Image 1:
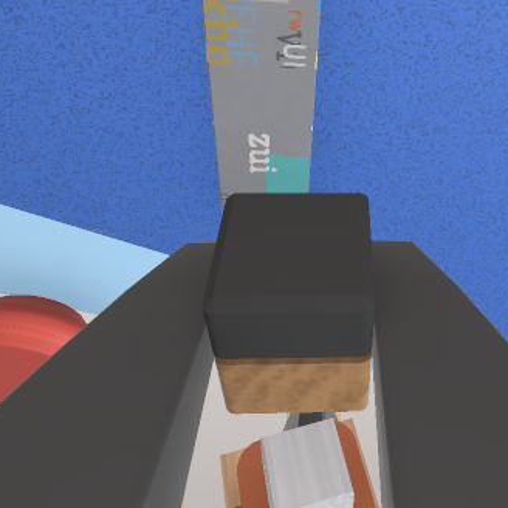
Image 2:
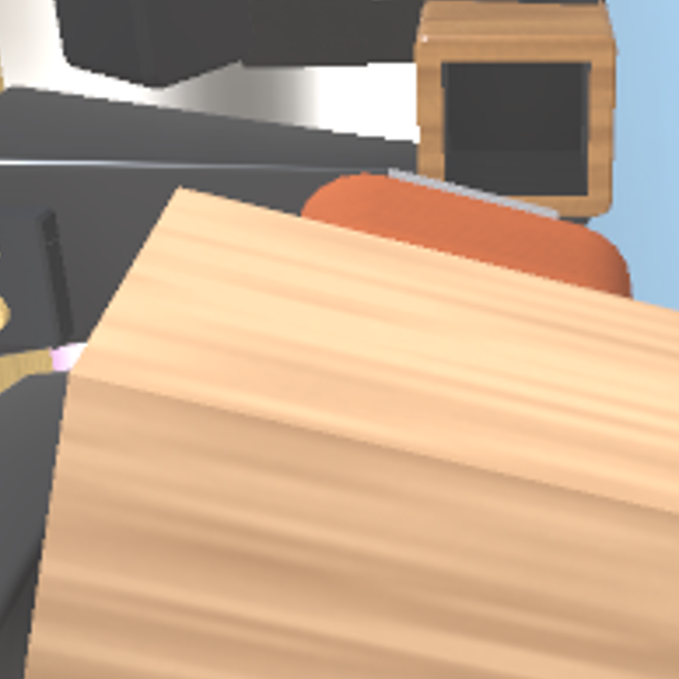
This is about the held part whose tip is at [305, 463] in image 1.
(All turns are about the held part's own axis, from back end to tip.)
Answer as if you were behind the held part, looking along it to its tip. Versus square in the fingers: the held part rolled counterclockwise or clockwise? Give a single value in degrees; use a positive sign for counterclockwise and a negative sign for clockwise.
-15.3

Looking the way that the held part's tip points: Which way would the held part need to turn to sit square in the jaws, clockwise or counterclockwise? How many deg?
15.3° counterclockwise

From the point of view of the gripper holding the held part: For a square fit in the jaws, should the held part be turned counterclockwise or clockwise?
Counterclockwise

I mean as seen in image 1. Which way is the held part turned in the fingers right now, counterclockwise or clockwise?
Counterclockwise
